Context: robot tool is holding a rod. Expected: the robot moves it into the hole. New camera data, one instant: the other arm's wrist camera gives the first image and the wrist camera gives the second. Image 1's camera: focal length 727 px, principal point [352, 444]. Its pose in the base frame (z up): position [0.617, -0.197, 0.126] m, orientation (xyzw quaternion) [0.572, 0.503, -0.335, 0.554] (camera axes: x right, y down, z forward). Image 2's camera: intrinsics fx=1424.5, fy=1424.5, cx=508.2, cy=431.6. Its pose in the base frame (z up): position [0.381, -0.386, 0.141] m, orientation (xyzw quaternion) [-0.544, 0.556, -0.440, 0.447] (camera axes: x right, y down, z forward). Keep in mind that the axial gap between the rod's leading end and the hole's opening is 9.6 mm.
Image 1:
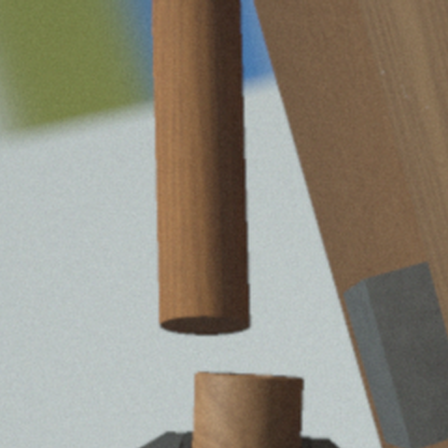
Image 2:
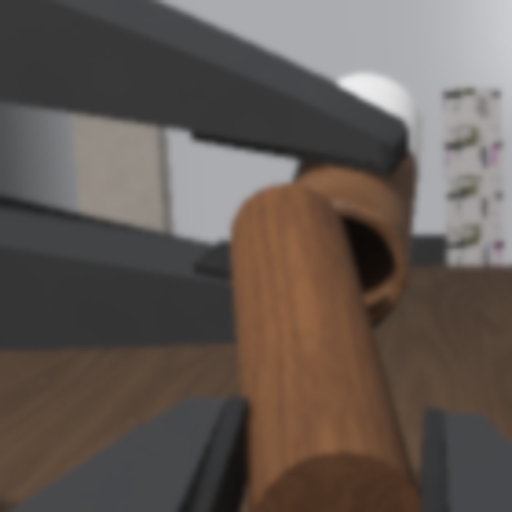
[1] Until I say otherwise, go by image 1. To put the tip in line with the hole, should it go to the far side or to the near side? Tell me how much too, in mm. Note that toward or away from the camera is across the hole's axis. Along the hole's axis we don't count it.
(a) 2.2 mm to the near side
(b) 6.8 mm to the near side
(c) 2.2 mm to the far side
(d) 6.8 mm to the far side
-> d

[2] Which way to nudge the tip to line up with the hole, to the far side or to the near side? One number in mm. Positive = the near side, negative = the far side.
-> -6.8

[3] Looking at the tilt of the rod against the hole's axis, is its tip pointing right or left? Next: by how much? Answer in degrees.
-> Right, 3°

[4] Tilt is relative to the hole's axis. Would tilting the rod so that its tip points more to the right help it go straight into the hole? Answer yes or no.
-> no

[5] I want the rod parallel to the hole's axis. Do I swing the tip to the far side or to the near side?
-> Far side

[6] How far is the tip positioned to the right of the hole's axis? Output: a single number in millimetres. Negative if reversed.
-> -9.6

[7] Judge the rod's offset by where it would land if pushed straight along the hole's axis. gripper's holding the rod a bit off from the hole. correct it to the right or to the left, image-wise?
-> to the right

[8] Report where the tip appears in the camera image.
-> [205, 326]

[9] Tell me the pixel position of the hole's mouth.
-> [250, 374]

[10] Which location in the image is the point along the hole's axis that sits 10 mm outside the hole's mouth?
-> [251, 328]

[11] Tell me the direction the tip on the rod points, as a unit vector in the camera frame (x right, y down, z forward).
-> [0.04, 1.00, -0.06]

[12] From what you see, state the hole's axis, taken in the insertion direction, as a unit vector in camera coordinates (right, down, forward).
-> [-0.05, 0.99, 0.11]

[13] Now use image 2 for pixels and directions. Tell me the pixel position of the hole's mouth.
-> [338, 268]

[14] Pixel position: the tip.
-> [287, 238]

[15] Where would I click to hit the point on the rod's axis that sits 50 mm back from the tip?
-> [311, 369]

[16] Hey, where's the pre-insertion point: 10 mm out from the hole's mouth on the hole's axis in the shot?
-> [332, 294]

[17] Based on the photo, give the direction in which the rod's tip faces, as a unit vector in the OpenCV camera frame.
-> [-0.19, -0.46, 0.87]

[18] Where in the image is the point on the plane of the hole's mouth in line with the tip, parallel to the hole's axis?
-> [294, 215]

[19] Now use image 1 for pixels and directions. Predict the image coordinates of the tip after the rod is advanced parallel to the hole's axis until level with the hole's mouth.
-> [204, 373]

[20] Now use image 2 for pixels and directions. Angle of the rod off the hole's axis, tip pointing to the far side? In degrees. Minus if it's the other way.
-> 6

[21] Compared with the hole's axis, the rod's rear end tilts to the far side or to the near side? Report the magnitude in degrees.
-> Near side, 6°
